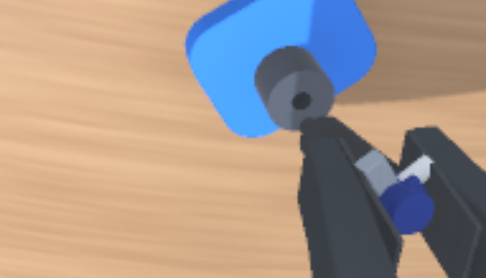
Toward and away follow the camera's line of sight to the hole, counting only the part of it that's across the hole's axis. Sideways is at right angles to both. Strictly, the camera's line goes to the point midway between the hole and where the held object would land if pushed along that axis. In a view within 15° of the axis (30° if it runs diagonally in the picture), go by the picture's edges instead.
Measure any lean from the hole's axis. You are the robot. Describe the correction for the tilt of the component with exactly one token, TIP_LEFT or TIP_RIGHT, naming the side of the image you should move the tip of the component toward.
TIP_RIGHT
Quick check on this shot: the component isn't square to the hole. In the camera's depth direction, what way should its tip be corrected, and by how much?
Toward the camera, 5°
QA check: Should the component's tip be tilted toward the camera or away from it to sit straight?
The tip should be tilted 5° toward the camera.
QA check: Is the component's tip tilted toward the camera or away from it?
The tip is tilted 5° away from the camera.
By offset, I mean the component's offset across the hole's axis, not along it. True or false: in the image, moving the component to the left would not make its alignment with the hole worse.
False
